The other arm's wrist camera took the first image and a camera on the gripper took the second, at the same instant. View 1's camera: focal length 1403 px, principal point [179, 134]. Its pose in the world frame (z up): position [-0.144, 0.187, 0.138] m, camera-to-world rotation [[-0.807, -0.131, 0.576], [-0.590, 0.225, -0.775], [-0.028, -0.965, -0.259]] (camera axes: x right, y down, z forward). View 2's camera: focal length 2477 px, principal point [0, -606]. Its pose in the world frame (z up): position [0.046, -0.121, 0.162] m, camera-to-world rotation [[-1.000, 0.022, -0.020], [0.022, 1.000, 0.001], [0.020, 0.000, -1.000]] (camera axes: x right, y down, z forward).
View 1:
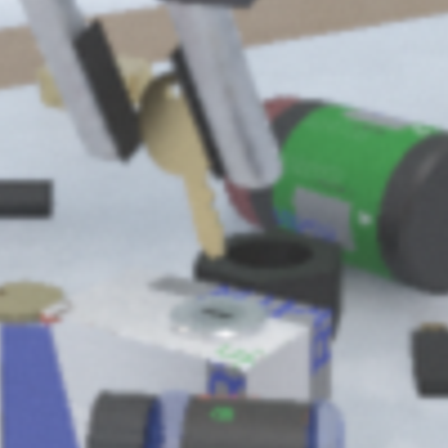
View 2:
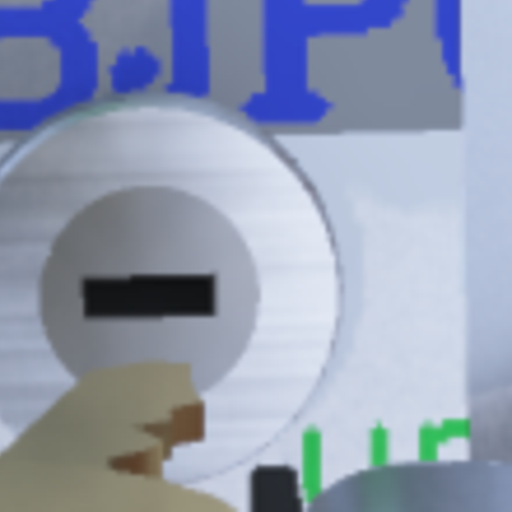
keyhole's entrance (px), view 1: [217, 313]
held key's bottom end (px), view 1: [217, 255]
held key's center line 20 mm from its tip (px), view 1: [196, 173]
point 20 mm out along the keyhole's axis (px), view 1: [215, 234]
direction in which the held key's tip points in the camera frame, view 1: [0.24, 0.97, -0.04]
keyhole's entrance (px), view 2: [149, 296]
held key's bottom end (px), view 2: [170, 380]
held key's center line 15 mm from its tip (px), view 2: [90, 464]
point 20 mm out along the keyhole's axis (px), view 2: [179, 434]
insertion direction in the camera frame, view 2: [-0.02, 0.00, 1.00]
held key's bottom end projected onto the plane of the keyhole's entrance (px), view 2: [149, 286]
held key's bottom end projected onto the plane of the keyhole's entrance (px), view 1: [218, 313]

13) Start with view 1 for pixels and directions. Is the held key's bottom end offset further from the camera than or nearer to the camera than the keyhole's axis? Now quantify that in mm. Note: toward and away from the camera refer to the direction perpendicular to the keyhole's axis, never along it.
0.5 mm further

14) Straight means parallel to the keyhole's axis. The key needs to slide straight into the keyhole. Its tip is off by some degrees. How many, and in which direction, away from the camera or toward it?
17 degrees, toward the camera.

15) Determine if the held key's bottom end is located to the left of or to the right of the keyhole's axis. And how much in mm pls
0.4 mm right

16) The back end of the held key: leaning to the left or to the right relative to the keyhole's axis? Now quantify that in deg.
13° left

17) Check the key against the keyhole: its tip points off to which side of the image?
Right

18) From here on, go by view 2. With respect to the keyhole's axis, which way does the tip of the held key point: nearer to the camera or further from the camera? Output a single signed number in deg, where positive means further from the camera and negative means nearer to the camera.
+10

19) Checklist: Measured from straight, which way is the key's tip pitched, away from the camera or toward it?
The tip is pitched 10° away from the camera.
